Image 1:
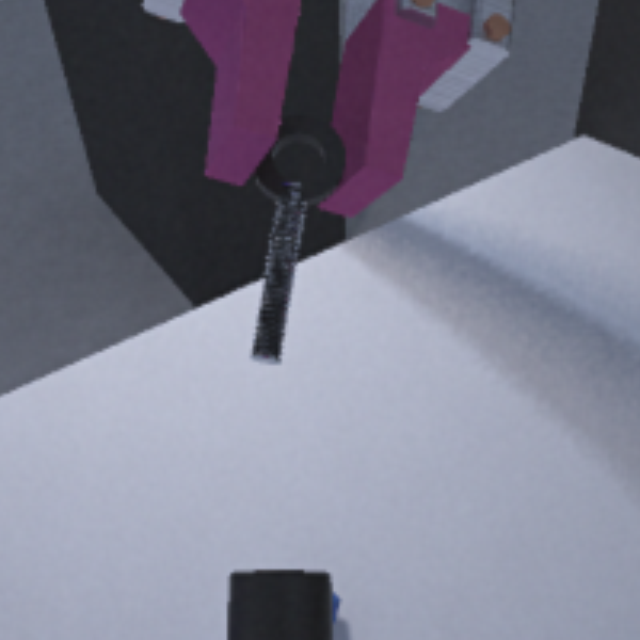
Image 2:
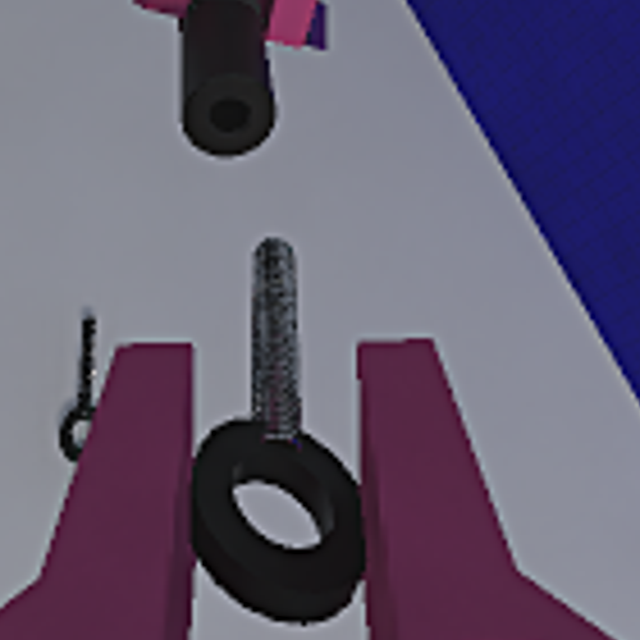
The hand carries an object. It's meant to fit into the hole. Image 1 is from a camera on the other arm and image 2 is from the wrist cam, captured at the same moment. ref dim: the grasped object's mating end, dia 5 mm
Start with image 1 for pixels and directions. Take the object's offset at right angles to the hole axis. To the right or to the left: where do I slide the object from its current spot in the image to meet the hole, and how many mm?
To the right, 2 mm

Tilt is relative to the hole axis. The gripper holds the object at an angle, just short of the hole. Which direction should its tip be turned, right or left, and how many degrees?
Right, 8 degrees

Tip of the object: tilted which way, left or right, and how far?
8° to the left

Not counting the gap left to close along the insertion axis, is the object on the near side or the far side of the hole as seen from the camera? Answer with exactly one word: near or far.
near

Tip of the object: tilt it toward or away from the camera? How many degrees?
Toward, 8°

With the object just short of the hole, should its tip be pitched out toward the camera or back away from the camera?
Out toward the camera

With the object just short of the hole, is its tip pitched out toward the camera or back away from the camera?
Back away from the camera
